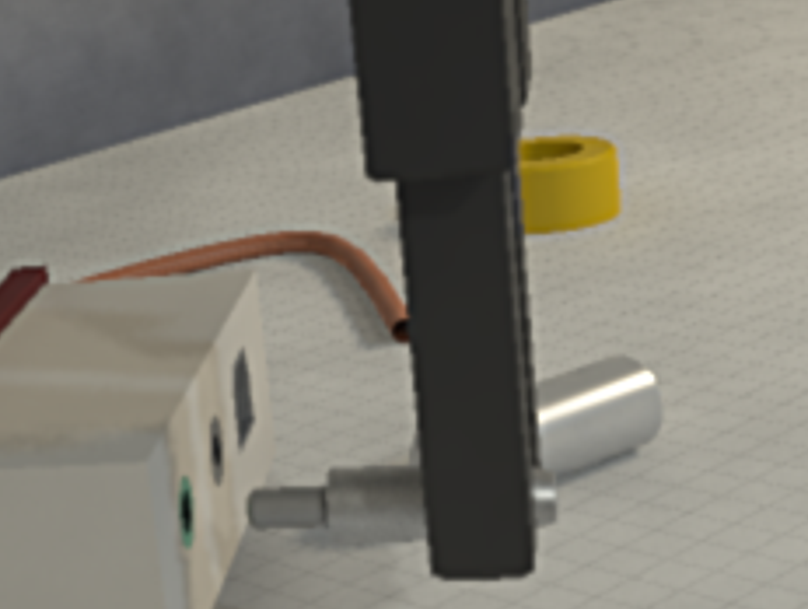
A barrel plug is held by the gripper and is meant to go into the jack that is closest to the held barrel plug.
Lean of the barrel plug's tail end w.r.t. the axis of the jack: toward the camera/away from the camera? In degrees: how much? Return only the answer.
0 deg
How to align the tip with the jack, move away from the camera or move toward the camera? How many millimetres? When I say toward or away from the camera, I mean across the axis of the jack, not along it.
Hard to tell from this view: probably between 6.0 mm toward and 4.0 mm away. I'd look again from closer, or from another side.
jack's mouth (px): (186, 512)
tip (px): (249, 509)
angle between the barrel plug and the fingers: 90 deg
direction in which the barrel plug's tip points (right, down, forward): [-0.96, 0.05, 0.29]
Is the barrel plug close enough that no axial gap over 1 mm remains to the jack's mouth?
no
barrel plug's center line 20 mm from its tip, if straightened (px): (400, 503)
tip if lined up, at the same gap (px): (249, 509)
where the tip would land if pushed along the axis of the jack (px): (186, 511)
